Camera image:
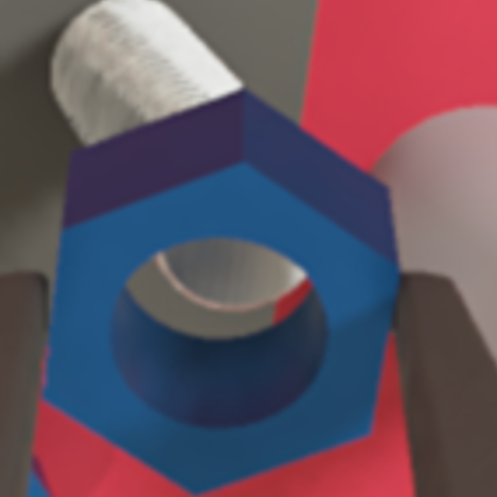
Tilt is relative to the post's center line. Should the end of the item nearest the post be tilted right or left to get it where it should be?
left

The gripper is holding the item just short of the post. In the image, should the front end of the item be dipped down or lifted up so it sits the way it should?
down

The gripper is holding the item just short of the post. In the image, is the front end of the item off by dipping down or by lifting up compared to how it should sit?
up

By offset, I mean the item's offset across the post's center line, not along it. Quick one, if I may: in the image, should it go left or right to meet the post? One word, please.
right

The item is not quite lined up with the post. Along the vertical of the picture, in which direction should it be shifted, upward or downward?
Downward

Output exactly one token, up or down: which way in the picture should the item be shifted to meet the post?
down

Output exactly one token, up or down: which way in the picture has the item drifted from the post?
up
